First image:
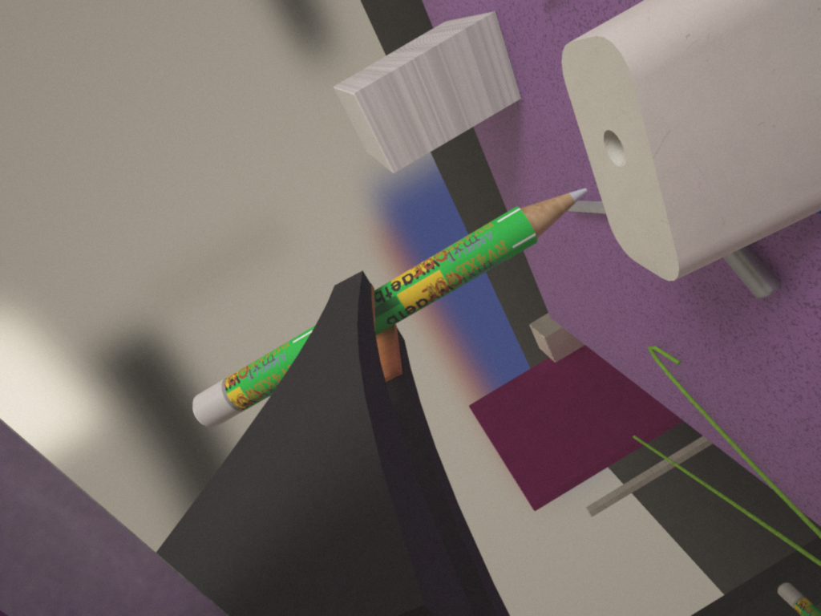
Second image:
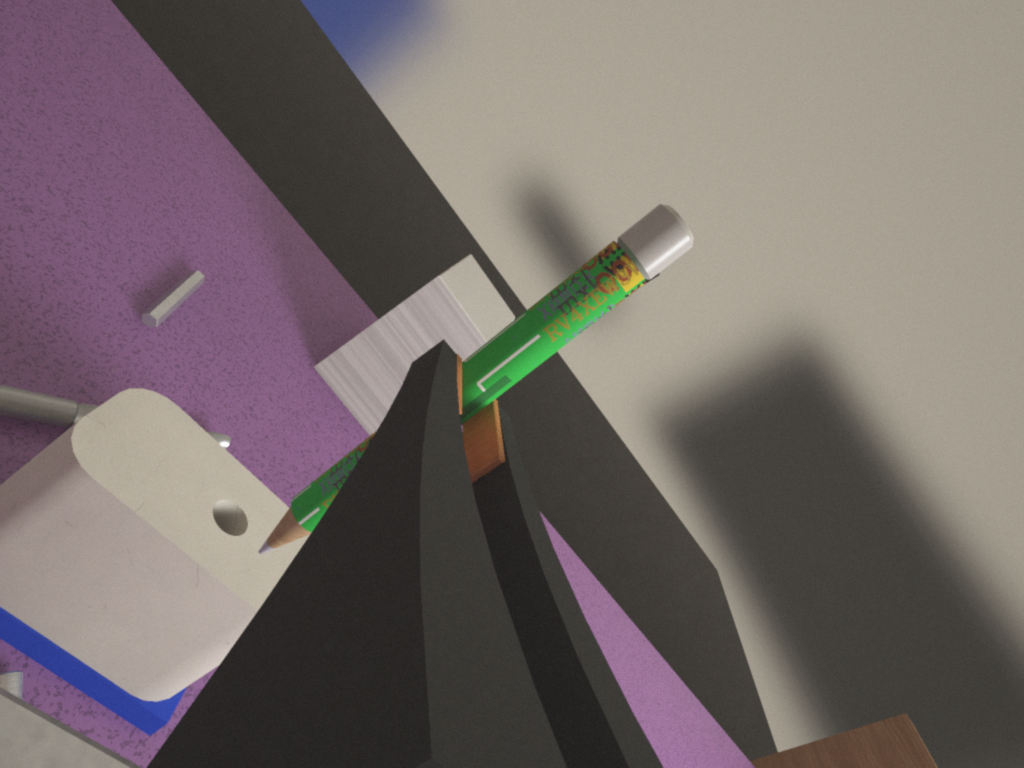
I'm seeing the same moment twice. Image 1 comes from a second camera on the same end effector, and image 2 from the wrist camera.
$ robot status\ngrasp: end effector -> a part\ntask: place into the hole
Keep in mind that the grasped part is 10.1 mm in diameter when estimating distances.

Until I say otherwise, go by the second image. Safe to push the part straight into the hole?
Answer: No. Tilt the part's back end 3° down in the image, pivoting on its leading end. Shift the part 11.3 mm up in the image and 25.1 mm away from the camera. Then push it straight in.
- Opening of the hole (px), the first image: [614, 148]
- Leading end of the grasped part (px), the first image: [586, 190]
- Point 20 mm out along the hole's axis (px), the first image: [550, 181]
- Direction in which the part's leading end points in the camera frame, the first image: [0.86, -0.49, -0.13]
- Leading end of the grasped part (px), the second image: [260, 552]
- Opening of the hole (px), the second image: [230, 517]
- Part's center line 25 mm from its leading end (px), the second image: [338, 490]
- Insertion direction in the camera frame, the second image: [-0.81, 0.56, 0.18]
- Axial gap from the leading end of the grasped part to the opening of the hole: 20.6 mm
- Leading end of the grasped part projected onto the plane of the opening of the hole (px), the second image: [196, 597]
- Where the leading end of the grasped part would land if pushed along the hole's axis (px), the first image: [668, 147]
